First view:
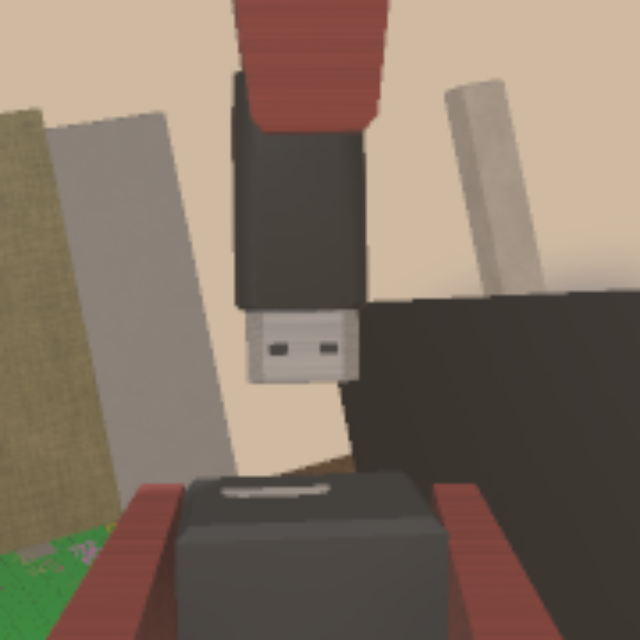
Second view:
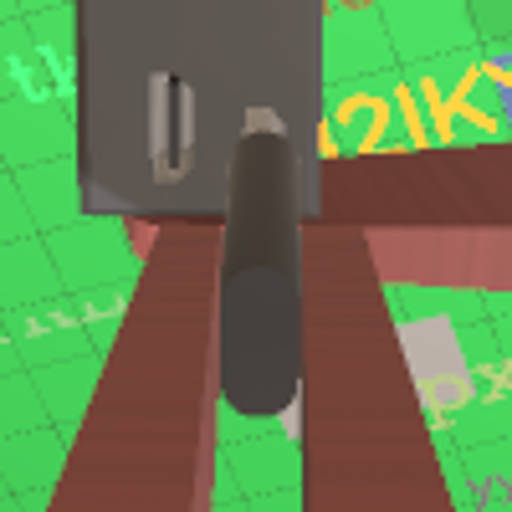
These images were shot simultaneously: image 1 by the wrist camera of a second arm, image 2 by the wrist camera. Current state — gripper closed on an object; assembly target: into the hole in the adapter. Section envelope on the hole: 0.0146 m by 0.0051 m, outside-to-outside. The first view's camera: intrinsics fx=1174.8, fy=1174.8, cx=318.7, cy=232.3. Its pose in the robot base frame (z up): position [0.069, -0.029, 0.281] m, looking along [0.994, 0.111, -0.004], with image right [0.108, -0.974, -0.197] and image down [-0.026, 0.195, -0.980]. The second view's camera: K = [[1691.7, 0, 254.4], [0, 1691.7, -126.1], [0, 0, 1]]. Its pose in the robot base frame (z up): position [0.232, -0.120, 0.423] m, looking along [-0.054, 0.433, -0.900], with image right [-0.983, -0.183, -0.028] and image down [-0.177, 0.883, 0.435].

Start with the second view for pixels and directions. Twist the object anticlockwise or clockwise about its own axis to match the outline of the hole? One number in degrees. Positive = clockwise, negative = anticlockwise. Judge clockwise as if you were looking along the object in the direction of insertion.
-1

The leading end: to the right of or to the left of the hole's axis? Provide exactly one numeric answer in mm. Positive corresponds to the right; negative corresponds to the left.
+11.3

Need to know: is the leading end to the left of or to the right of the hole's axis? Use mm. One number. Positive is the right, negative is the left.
+11.3

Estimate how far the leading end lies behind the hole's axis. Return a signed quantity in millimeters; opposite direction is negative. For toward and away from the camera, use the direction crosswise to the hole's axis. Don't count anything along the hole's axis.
-4.2

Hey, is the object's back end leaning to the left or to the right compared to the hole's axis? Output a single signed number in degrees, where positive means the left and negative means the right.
0
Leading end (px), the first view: [303, 381]
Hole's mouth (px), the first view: [276, 491]
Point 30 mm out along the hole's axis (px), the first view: [272, 268]
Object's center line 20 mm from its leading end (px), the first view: [300, 220]
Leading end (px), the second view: [264, 163]
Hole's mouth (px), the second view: [172, 129]
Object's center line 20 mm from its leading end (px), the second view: [262, 247]
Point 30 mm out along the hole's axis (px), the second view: [154, 245]
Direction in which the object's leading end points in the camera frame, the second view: [0.02, -0.27, 0.96]
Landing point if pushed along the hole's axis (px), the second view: [266, 106]
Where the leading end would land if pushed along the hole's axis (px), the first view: [305, 511]
